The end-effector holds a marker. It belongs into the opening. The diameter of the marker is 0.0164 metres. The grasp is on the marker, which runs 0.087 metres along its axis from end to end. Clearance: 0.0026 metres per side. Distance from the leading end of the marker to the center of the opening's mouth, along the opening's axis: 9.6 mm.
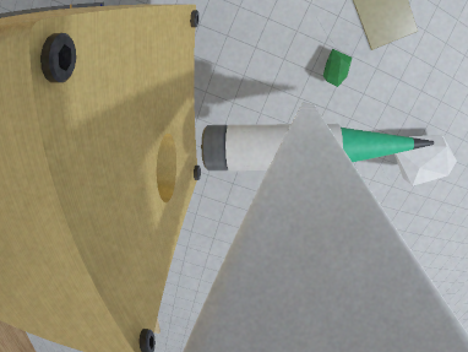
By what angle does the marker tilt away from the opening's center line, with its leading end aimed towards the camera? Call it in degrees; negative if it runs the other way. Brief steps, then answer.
If it were straight, the marker would be seen about 79° from end-on
It's seen about 77° from end-on
Its rear end leans 79 - 77 = 2° towards the camera, so its leading end points away from the camera
Final answer: -2

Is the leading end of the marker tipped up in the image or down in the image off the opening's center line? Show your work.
Leading end at (205, 147)
50 mm back along its center line: (343, 145)
If it were straight, that would be at (342, 152)
The difference has a component of 6.9 px up in the image
At about 2.71 px/mm, that's 6.9 / 2.71 = 2.5 mm
Its rear end leans asin(2.5 / 50) = 3° that way, so its leading end points down in the image
Final answer: down

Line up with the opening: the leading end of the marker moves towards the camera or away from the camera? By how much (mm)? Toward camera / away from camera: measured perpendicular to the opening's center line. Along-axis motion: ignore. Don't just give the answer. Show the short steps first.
Leading end at (205, 147), opening at (167, 168)
Gap along the axis ≈ 9.6 mm
Pushed straight in, it lands at (180, 146)
Its miss has a component of 12.3 px away from the camera
Scale that way ≈ 0.8 px/mm
Offset = 12.3 / 0.8 = 15.4 mm
Final answer: 15.4 mm towards
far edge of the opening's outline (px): (176, 167)
